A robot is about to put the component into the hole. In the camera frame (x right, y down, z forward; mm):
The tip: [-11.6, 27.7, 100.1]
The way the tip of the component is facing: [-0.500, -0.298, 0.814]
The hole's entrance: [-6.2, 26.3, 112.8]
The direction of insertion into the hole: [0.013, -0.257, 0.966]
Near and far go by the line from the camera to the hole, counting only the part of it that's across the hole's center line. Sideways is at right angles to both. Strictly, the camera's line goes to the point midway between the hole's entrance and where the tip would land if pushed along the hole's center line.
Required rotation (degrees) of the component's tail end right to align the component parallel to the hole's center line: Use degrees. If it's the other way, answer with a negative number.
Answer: -31

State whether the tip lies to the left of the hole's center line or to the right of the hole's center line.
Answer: Left

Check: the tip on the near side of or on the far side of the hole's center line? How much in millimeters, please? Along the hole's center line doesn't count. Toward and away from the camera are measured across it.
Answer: Near side, 0.9 mm
